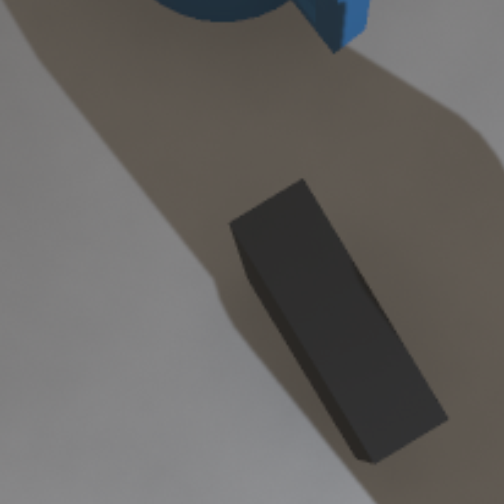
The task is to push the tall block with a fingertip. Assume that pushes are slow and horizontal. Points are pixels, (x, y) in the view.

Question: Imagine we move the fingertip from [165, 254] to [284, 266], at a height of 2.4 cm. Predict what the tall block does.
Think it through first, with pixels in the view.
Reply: In the view, it goes mostly right.
The center of mass is at [333, 339]. Projected to the push's height, it's at [331, 345].
The push's line passes above the center of mass.
Pushing right, above the center of mass, turns it clockwise.
Answer: It slides, and turns clockwise by about 20° (seen from above).
